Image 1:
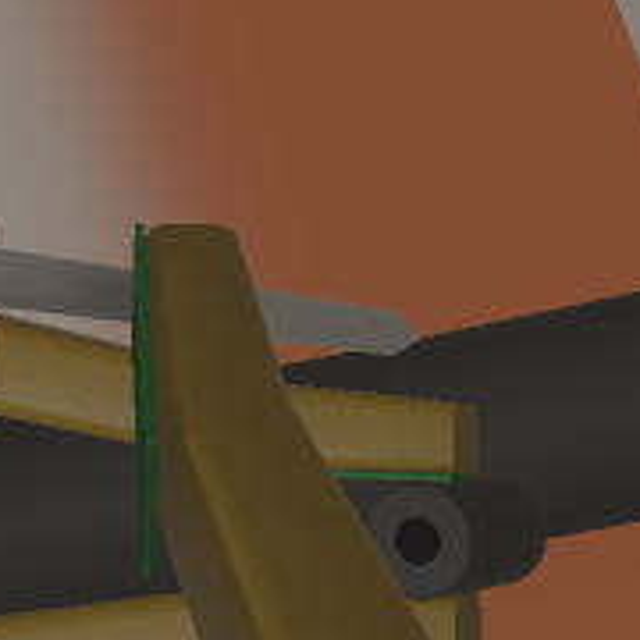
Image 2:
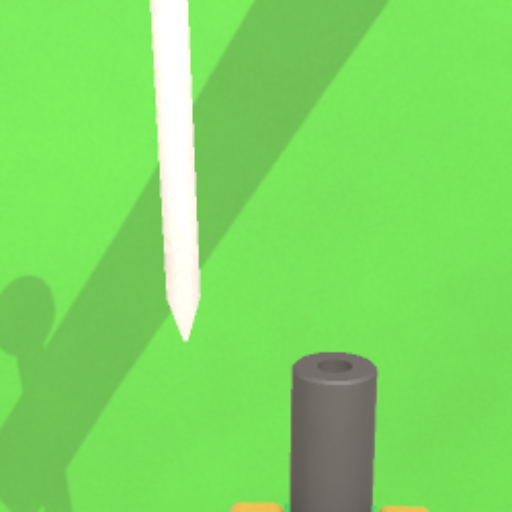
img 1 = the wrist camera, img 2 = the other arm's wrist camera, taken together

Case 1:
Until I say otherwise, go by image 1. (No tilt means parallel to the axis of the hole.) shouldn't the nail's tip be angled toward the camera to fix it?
no
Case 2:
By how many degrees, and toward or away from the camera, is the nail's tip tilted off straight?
9.7 degrees, toward the camera.
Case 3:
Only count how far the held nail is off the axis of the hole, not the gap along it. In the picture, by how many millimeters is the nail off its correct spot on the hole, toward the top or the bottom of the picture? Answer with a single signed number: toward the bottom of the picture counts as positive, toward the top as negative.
-18.4 mm
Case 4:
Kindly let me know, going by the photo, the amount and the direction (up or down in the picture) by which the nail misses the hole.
Up, 18.4 mm
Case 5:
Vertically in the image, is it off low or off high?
High
